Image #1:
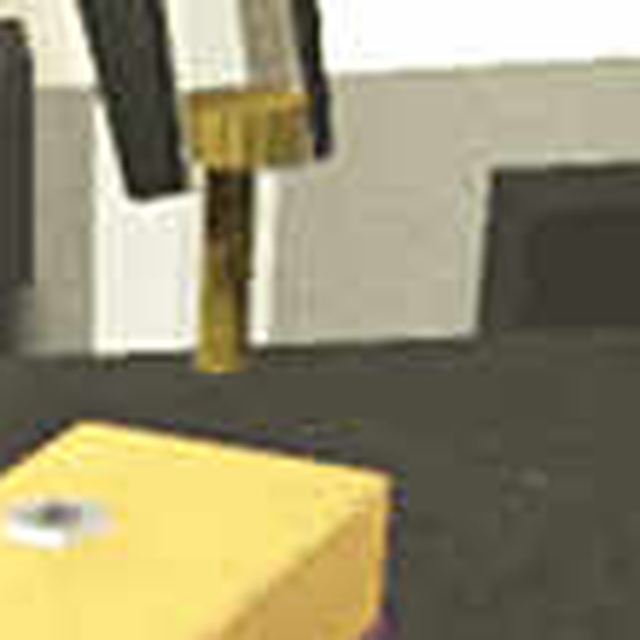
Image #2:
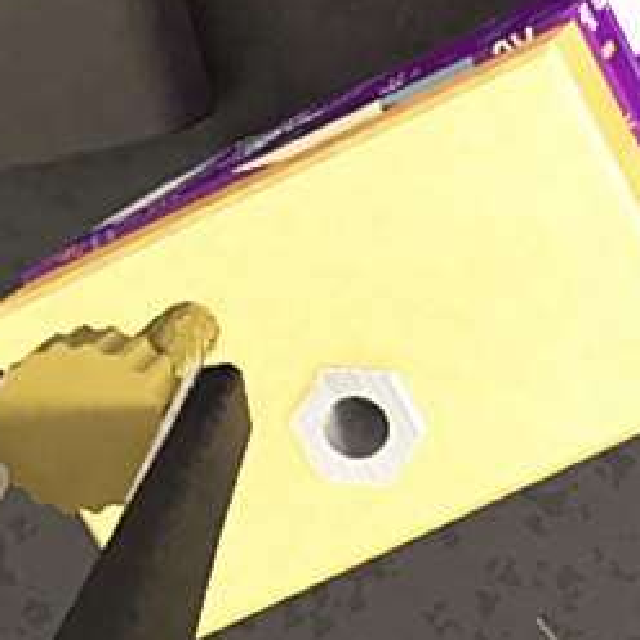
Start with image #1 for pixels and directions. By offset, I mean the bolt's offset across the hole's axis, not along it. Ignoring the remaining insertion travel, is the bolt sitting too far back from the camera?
No.

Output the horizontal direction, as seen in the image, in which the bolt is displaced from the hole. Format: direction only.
right

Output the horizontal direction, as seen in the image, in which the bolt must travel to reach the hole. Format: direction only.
left
